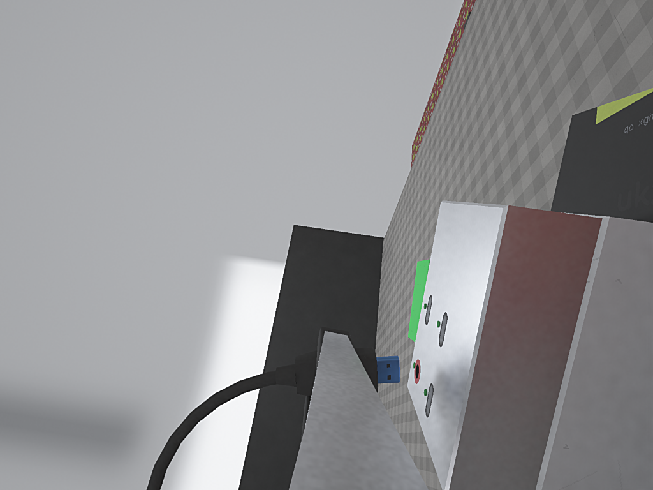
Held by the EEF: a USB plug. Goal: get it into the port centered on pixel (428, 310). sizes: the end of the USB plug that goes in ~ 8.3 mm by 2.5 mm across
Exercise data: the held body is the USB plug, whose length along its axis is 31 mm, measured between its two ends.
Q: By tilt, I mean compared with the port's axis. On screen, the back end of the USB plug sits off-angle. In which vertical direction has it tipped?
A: Down

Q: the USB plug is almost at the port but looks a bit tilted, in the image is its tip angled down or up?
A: its tip is angled up.

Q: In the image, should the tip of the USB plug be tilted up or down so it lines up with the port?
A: down

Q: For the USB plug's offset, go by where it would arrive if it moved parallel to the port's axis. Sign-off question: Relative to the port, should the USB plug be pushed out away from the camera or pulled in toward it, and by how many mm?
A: Out away from the camera, 5.1 mm

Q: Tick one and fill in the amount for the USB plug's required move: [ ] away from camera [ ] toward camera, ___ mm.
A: Away from camera, 5.1 mm

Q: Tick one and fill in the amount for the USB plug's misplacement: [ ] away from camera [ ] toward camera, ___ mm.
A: Toward camera, 5.1 mm

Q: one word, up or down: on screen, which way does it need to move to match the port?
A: up

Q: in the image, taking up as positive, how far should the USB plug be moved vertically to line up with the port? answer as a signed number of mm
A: +19.2 mm
